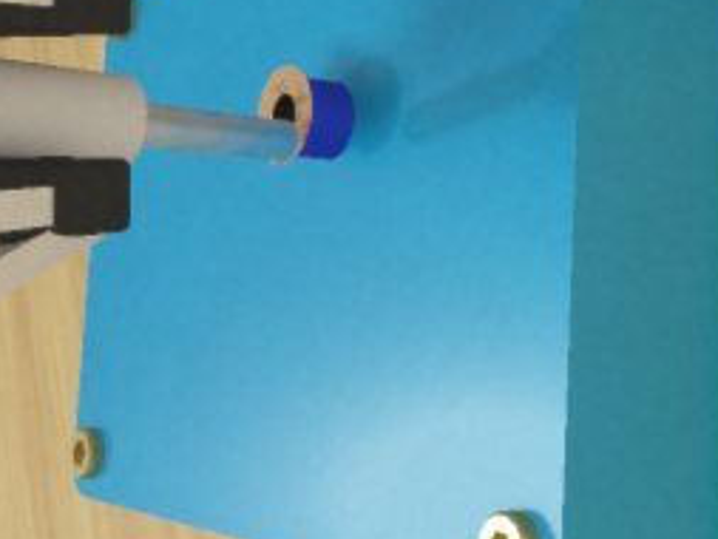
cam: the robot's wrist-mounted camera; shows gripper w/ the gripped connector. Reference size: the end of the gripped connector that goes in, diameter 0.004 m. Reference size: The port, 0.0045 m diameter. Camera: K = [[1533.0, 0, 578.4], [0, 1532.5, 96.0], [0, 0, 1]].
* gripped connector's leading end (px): (290, 141)
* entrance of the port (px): (284, 115)
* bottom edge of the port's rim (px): (281, 137)
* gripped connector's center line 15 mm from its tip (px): (152, 126)
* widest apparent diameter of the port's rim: 44 px
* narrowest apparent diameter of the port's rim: 23 px
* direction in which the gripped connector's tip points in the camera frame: [0.69, 0.12, 0.71]
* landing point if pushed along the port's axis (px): (306, 143)
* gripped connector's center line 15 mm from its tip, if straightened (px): (147, 126)

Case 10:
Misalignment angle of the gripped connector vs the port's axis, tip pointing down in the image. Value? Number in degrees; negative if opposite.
0

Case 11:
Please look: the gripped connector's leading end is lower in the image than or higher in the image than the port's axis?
lower

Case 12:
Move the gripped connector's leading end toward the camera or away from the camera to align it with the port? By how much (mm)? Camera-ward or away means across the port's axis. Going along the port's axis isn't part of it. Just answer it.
away, 5 mm

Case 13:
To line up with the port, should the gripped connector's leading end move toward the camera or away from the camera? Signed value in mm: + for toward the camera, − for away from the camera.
-5

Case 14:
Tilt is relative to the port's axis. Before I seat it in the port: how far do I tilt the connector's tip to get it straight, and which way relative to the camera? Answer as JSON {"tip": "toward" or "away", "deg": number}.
{"tip": "toward", "deg": 3}

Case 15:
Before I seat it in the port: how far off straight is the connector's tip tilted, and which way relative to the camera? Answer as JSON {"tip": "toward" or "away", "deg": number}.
{"tip": "away", "deg": 3}
